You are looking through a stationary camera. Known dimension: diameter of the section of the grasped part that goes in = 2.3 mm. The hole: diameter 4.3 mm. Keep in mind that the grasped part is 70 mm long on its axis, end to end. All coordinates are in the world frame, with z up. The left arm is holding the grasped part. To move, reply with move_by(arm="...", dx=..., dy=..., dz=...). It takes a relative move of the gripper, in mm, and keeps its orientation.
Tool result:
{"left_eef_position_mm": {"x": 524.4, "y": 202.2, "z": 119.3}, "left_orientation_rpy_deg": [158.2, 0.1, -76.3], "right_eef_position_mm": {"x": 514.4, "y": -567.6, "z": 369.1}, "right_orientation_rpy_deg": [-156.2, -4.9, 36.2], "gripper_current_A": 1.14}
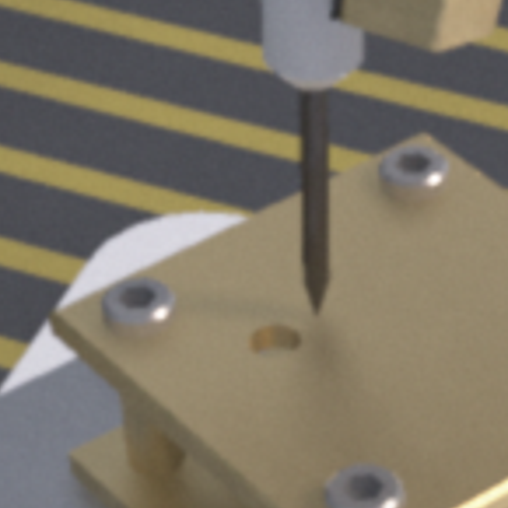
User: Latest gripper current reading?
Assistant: 1.14 A
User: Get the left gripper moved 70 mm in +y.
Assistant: move_by(arm="left", dx=0.0, dy=70.0, dz=0.0)
